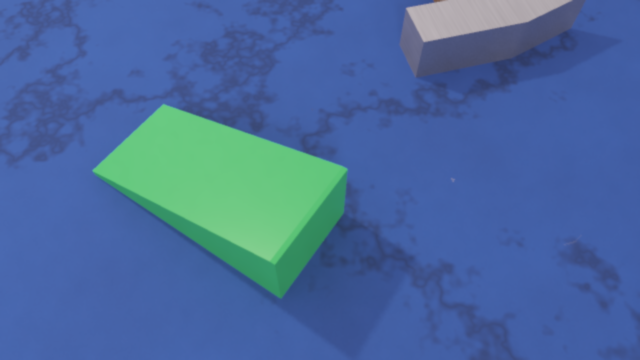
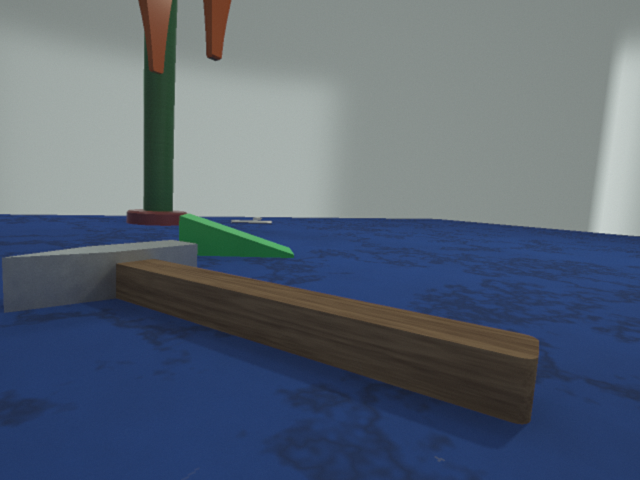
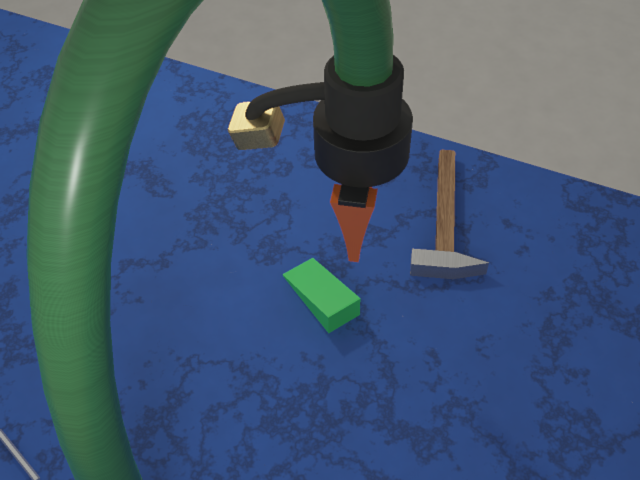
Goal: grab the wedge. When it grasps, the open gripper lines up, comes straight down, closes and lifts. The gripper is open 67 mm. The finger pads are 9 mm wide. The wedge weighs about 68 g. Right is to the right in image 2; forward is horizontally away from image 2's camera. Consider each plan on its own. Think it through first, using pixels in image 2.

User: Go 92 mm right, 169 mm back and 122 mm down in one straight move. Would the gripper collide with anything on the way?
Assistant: Path of the gripper's tip: (183, 66) to (259, 256)
Height above the table: 152 mm to 30 mm
Nothing is in the way.
Answer: No.

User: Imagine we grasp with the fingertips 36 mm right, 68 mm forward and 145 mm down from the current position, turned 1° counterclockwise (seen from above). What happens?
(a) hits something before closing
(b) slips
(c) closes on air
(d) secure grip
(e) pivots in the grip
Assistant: Open fingertips: (218, 236) and (265, 243)
Their height above the table: 7 mm
Way in: a finger hits the wedge at (263, 240).
Answer: a

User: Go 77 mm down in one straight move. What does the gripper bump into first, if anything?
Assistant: Path of the gripper's tip: (183, 66) to (181, 164)
Height above the table: 152 mm to 75 mm
Nothing is in the way.
Answer: Nothing
